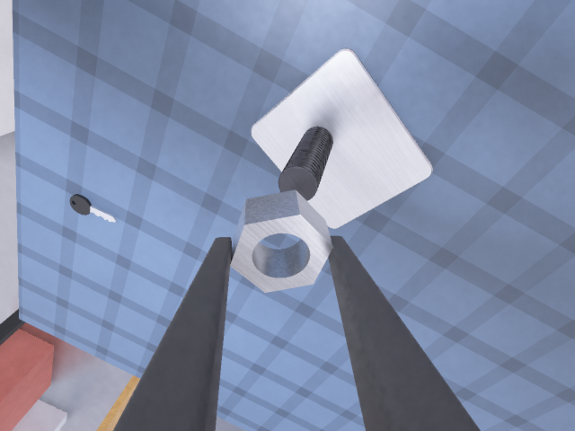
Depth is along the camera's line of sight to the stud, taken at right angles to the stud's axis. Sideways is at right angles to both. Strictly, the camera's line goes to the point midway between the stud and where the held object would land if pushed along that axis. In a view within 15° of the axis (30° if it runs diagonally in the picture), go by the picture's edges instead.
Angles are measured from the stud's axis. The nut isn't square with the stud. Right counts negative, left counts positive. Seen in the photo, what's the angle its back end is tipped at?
-16°
